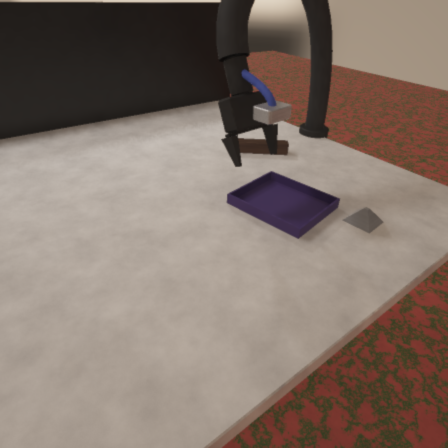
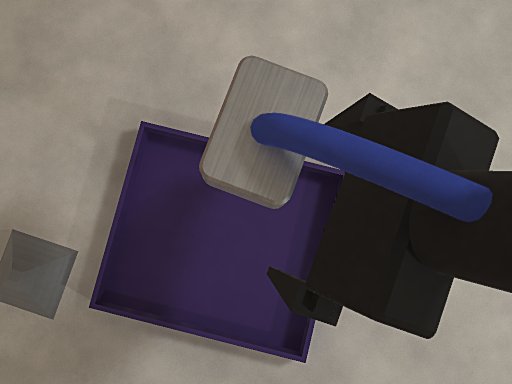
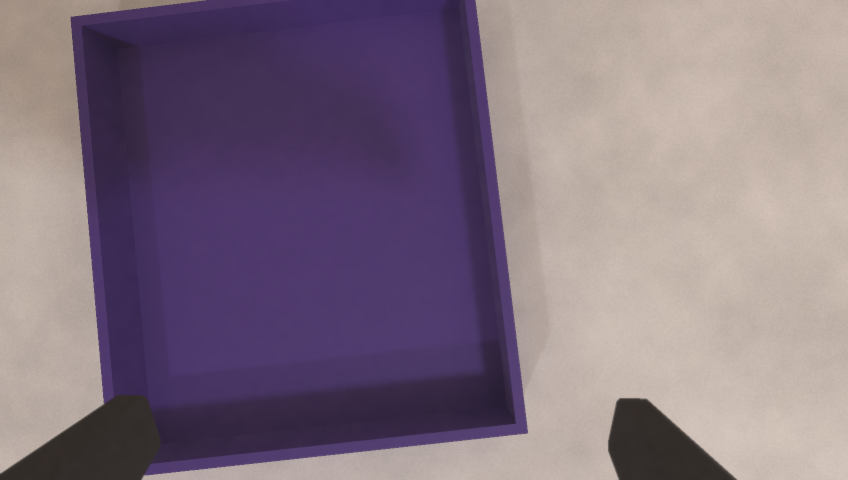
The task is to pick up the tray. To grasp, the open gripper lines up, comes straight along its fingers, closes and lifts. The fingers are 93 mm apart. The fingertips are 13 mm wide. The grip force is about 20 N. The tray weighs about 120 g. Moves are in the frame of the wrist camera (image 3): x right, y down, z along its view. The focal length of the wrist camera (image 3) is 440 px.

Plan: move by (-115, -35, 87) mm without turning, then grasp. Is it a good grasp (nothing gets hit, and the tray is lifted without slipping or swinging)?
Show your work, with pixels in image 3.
Open fingertips: (0, 243) and (230, 243)
Their height above the table: 13 mm
Way in: clear.
The fingers overlap it by 13 mm from their tips.
Width at the pads: 5 mm
Once gripped, the pads press on it head-on.
Weight: about 120 g
Center of mass: (306, 223)
The pads can hold that.
Answer: Yes.

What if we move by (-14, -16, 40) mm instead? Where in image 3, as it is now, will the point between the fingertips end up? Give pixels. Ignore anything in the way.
(347, 309)

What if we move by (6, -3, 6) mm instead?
(413, 394)
